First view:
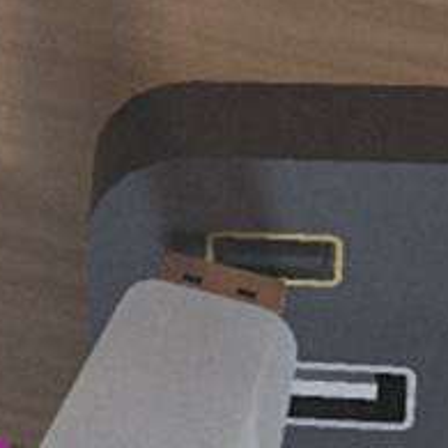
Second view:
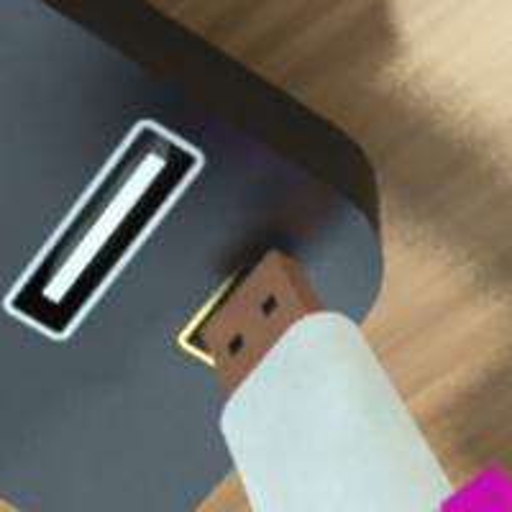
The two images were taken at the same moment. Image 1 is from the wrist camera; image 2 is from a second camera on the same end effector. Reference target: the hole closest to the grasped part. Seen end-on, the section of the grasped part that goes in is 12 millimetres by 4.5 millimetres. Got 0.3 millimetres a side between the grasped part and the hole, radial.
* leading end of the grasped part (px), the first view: (224, 286)
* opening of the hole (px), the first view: (273, 258)
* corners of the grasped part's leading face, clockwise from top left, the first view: (169, 249), (286, 280), (280, 324), (163, 292)
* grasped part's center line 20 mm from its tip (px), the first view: (192, 374)
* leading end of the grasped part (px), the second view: (250, 297)
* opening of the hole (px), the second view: (232, 314)
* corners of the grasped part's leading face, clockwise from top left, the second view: (271, 246), (301, 264), (229, 347), (199, 332)
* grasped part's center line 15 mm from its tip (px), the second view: (299, 398)
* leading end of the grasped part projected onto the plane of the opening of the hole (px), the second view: (252, 278)
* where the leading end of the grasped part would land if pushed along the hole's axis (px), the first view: (222, 264)
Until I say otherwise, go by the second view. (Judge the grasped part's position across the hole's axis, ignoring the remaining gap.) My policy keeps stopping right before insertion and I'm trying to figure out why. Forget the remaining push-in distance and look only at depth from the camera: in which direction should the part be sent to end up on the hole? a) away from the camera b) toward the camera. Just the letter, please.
a
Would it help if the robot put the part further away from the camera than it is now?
Yes
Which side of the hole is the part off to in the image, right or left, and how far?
Right, 1.7 mm
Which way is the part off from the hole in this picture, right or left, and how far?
Right, 1.7 mm
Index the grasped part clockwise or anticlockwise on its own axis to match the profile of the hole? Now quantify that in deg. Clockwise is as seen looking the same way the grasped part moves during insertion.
7° anticlockwise
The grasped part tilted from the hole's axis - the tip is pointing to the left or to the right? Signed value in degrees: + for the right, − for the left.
-22
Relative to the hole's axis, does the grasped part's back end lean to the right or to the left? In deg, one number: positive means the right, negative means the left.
22
